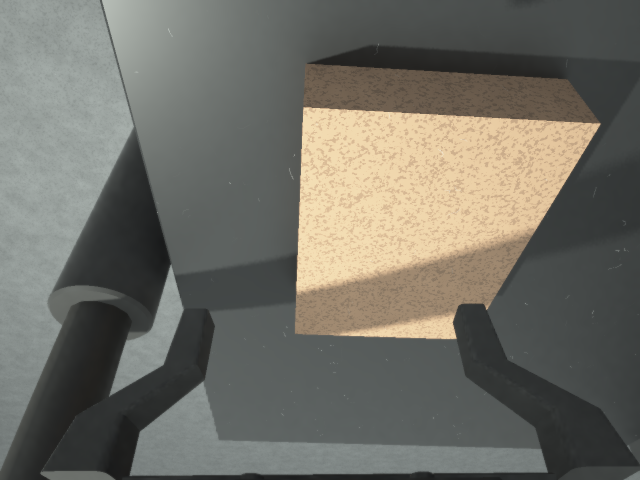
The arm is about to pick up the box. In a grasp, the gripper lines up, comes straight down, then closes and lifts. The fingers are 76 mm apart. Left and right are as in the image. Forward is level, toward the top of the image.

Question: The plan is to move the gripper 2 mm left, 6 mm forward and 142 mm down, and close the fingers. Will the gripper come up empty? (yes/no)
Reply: yes

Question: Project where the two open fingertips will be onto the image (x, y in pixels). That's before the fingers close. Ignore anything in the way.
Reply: [251, 76] and [398, 72]
